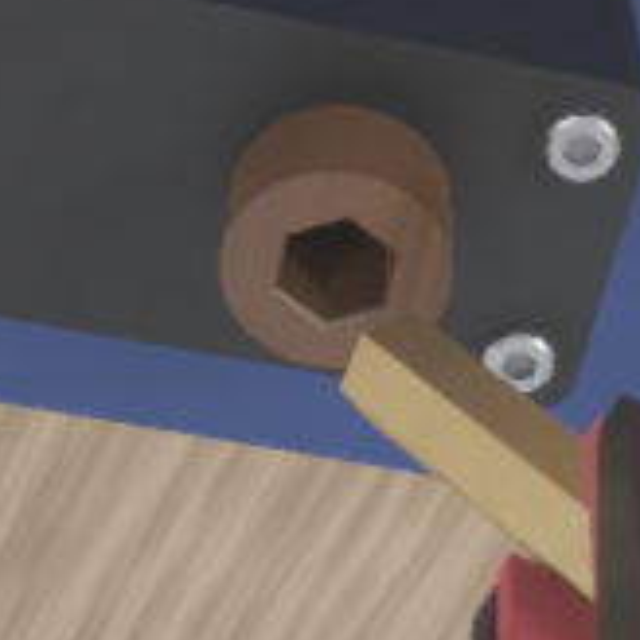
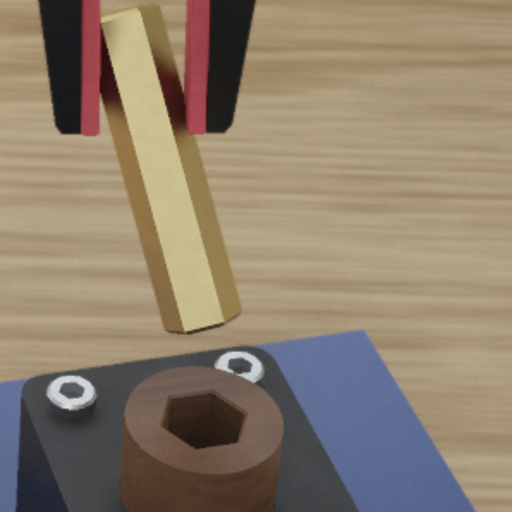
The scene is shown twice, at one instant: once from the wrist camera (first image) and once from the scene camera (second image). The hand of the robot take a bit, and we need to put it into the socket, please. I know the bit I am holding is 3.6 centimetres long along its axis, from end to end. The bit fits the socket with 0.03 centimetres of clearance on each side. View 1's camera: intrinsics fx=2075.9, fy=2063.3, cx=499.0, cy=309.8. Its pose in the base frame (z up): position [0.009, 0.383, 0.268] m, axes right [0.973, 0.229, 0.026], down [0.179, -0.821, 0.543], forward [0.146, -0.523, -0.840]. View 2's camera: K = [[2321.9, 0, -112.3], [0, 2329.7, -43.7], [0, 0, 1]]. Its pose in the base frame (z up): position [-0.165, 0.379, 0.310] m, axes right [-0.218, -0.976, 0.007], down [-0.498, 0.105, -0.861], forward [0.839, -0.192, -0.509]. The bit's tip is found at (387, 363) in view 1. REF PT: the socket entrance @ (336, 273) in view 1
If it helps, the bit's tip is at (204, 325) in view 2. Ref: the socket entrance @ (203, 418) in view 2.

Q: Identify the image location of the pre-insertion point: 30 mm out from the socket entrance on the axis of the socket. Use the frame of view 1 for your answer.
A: (317, 518)
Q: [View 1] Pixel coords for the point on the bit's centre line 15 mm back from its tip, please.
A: (508, 459)
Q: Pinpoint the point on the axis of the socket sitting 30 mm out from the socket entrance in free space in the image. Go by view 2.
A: (225, 201)
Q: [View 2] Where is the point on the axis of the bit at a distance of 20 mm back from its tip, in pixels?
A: (157, 151)
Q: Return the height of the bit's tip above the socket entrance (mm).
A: 10
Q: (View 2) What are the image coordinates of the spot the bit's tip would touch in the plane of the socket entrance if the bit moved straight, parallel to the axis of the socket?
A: (198, 392)
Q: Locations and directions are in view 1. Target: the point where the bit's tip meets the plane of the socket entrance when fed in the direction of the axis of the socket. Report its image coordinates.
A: (390, 292)
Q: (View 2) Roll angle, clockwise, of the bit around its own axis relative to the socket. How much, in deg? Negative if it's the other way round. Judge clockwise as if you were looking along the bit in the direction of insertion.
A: 15
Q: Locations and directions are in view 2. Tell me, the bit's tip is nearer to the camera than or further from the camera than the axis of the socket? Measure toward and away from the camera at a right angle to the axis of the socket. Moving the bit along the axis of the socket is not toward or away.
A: further
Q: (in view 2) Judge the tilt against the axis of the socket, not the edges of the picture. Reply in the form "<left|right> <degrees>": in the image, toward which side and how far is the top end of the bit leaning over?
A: left 21
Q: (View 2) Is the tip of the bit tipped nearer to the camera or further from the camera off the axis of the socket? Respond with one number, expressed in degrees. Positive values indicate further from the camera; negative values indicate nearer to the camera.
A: -28
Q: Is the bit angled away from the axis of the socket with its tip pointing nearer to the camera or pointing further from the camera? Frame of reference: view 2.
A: nearer
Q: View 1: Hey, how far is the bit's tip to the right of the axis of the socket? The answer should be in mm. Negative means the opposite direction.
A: 4
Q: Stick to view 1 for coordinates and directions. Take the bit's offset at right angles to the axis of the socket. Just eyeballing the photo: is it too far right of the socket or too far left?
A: It's too far right.
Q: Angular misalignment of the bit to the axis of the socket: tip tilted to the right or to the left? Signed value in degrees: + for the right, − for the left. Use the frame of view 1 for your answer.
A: -34
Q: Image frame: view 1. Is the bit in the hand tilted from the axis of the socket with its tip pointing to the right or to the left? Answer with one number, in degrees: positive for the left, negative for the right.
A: 34
